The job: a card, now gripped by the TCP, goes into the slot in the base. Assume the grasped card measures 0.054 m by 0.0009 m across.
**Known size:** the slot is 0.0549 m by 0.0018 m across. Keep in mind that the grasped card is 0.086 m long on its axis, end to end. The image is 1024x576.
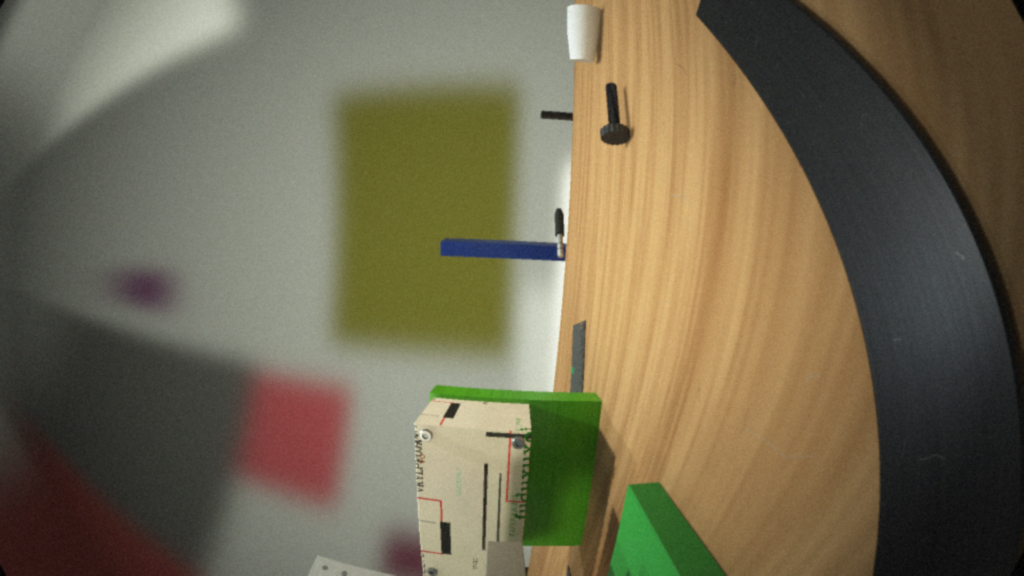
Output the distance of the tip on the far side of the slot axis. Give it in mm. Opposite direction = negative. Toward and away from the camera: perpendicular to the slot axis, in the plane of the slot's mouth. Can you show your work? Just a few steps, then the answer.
Tip at (498, 519), slot at (484, 510)
Gap along the axis ≈ 7.3 mm
Pushed straight in, it lands at (499, 510)
Its miss has a component of 1.3 px toward the camera
Scale that way ≈ 1.57 px/mm
Offset = 1.3 / 1.57 = 0.8 mm
Answer: -0.8
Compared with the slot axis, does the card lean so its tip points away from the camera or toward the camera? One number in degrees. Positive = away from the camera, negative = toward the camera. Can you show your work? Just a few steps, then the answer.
If it were straight, the card would be seen about 37° from end-on
It's seen about 38° from end-on
Its rear end leans 38 - 37 = 1° away from the camera, so its tip points toward the camera
Answer: -1
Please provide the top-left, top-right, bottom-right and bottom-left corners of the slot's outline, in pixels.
(484, 464), (488, 464), (485, 549), (481, 548)
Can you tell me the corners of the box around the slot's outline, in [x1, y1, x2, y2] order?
[481, 464, 488, 549]
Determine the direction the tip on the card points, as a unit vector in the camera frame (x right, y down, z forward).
[0.00, -0.02, 1.00]
